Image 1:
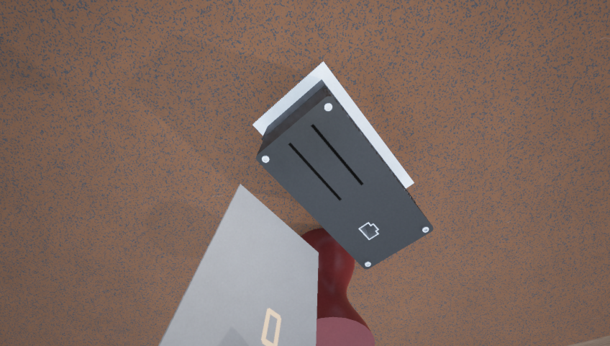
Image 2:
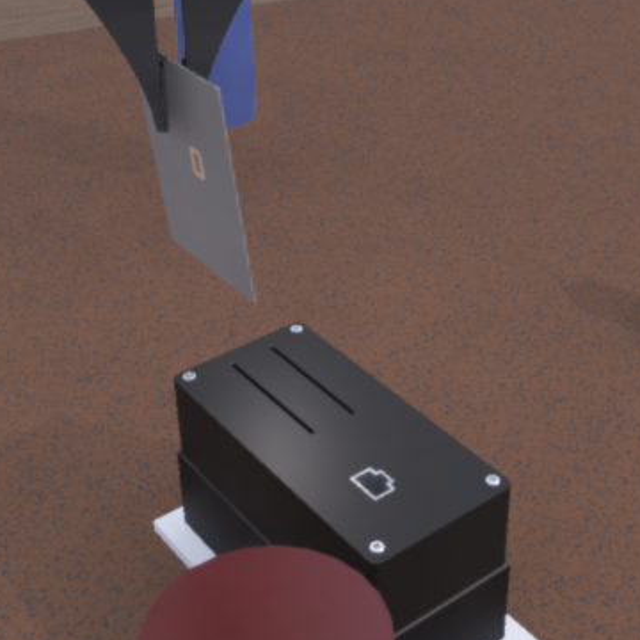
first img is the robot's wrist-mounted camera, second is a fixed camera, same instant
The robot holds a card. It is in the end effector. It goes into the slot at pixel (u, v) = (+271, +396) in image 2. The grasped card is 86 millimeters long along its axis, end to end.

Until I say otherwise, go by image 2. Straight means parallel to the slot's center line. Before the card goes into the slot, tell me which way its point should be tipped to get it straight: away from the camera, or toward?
Toward

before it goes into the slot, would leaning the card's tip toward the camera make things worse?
no

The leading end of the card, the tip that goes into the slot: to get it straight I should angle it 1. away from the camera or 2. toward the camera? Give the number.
2

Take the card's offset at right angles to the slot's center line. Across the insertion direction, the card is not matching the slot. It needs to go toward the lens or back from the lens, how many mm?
Toward the lens, 4.3 mm.

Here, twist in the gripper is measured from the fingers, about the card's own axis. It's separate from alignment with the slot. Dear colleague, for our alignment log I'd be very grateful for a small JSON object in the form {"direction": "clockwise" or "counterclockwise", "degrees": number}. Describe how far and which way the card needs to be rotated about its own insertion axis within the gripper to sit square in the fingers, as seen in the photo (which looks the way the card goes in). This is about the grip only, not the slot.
{"direction": "clockwise", "degrees": 29}

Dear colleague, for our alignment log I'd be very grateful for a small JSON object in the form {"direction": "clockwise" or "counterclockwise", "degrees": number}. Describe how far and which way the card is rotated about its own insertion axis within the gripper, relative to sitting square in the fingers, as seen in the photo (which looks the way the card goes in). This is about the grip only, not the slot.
{"direction": "counterclockwise", "degrees": 29}

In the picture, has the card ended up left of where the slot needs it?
Yes

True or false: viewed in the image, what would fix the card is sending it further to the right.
True

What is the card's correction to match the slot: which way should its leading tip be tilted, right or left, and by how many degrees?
Left, 5 degrees

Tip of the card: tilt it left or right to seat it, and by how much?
Left by 5°

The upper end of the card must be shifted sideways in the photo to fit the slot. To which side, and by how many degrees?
Right, 5°
